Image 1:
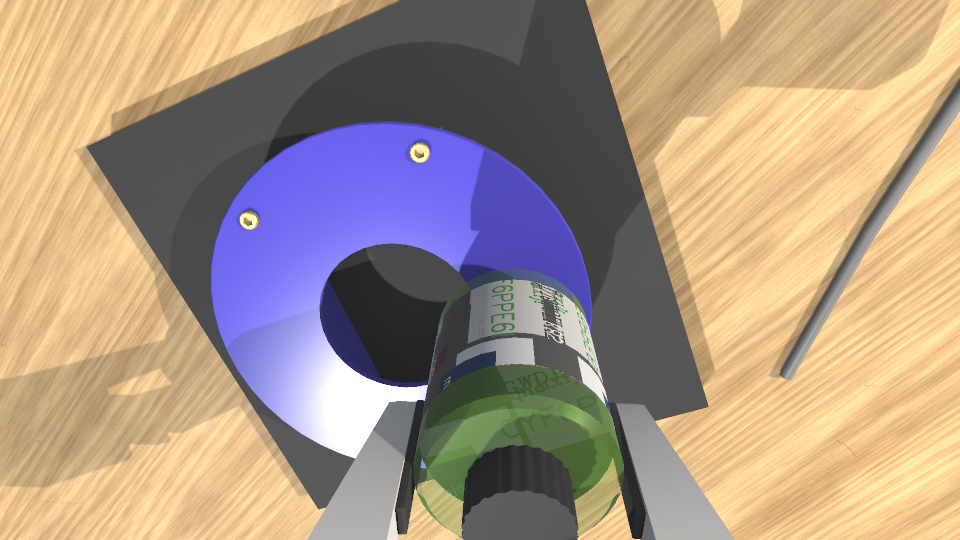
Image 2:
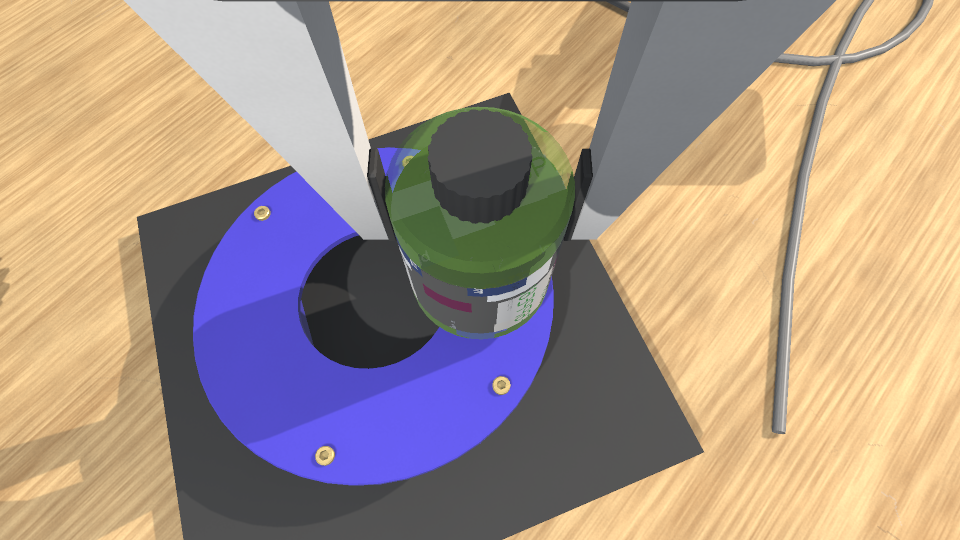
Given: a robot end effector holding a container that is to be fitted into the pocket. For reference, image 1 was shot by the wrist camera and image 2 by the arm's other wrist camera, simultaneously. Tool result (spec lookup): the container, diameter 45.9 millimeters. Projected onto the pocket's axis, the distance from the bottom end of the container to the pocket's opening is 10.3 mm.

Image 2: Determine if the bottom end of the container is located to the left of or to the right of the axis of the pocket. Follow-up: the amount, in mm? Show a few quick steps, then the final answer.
Leading end at [480, 274], pocket at [373, 294]
Gap along the axis ≈ 10.3 mm
Pushed straight in, it lands at [481, 286]
Its miss has a component of 104.9 px to the right
Scale that way ≈ 2.84 px/mm
Offset = 104.9 / 2.84 = 36.9 mm
Final answer: 36.9 mm right
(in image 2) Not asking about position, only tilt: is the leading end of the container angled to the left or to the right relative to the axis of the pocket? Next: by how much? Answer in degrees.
1° left
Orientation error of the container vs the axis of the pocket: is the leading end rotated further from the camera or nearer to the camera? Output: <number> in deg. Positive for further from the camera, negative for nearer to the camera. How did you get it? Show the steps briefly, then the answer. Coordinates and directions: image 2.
If it were straight, the container would be seen about 25° from end-on
It's seen about 21° from end-on
Its rear end leans 25 - 21 = 4° nearer to the camera, so its leading end points further from the camera
Final answer: 4
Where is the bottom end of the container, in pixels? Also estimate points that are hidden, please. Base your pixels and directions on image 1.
[512, 331]
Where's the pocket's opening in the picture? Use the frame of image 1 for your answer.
[398, 319]
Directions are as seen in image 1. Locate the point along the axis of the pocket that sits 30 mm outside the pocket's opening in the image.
[377, 368]
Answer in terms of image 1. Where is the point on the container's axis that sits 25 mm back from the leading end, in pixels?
[514, 381]
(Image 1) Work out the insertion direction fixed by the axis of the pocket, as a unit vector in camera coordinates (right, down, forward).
[0.08, -0.39, 0.92]
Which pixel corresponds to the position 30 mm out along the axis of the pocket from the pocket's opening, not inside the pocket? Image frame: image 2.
[352, 256]
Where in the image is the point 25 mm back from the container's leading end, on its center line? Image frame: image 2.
[480, 243]
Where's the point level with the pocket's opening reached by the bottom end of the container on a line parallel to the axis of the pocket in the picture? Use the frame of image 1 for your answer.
[513, 316]
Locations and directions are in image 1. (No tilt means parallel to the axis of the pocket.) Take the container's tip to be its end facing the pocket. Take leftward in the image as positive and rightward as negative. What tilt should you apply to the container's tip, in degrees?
-3°
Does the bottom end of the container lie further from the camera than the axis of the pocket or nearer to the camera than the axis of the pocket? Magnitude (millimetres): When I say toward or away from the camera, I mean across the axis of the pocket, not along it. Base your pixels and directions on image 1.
11.4 mm nearer
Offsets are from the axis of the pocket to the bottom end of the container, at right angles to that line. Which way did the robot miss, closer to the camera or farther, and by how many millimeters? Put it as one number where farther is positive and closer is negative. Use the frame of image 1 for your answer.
-11.4 mm
